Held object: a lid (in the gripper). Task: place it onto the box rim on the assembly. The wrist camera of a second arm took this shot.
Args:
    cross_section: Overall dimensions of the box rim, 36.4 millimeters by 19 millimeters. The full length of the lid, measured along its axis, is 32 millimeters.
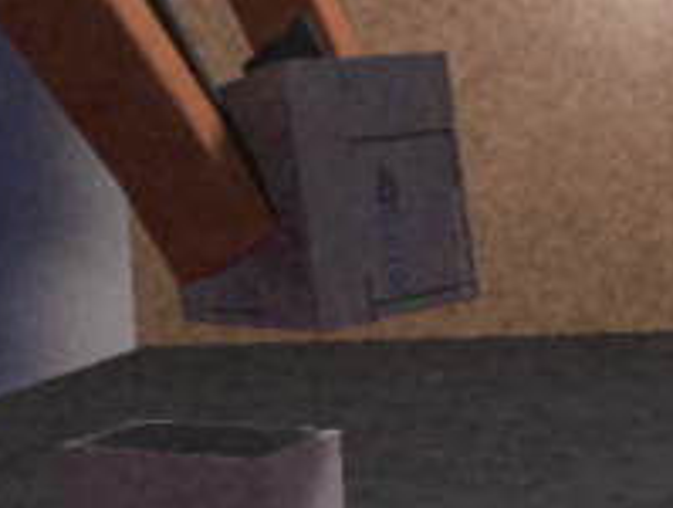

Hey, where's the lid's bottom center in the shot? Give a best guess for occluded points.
(319, 311)
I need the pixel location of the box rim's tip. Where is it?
(197, 438)
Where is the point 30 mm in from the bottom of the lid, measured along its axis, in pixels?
(289, 100)
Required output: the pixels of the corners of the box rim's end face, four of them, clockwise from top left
(56, 445), (141, 419), (339, 430), (268, 462)
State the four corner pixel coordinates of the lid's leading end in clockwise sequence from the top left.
(182, 322), (317, 295), (480, 298), (323, 333)
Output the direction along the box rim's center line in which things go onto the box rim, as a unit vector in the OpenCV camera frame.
[0.06, 1.00, 0.02]
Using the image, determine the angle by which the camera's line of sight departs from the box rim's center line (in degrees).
78 deg
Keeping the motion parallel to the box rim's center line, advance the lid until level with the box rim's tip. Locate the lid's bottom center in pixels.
(326, 434)
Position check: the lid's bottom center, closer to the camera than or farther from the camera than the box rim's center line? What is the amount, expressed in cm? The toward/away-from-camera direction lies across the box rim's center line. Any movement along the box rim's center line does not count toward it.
Can't tell exactly from this view: probably between 1.20 cm closer and 0.20 cm closer. I'd look again from closer, or from another side.
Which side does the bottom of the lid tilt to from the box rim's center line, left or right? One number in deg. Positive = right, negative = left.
5
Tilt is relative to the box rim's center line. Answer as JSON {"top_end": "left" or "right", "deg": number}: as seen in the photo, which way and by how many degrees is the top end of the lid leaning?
{"top_end": "left", "deg": 5}
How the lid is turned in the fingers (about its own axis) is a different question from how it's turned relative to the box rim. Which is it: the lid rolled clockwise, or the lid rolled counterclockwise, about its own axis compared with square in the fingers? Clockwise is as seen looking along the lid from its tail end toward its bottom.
Clockwise
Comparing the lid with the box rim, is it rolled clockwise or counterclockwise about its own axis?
Clockwise
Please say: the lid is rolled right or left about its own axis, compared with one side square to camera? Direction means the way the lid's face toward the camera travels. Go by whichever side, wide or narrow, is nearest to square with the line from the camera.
Right
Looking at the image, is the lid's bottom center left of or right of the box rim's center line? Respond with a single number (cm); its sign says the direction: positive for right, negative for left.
1.84
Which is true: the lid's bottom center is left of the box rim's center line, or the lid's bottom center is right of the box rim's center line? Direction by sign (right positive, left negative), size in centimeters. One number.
1.84
